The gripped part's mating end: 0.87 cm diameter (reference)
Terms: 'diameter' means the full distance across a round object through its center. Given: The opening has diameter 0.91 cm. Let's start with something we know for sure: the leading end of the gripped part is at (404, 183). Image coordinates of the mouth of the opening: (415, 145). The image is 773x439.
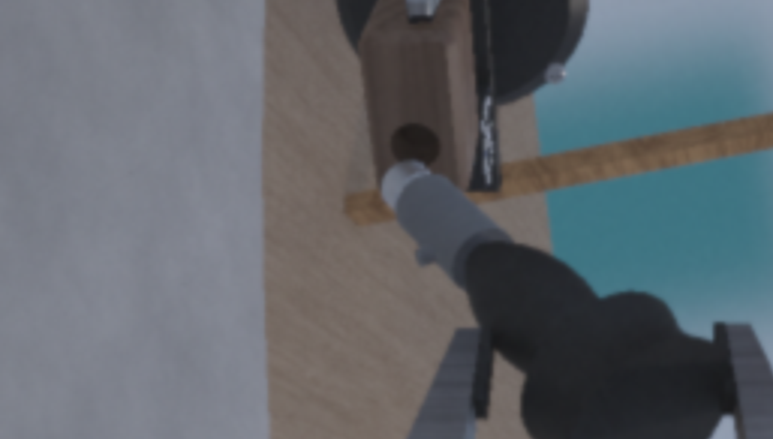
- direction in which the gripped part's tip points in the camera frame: [-0.56, -0.44, 0.70]
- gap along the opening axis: 13.0 mm
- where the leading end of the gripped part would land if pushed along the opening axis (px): (415, 145)
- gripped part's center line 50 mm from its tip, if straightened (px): (351, 385)
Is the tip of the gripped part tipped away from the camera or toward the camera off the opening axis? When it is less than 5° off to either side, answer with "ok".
away
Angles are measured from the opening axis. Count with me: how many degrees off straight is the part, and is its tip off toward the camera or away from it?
13 degrees, away from the camera.
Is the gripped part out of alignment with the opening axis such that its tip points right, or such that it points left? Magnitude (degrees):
left, 31°
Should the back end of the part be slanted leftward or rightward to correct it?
It should be slanted leftward.
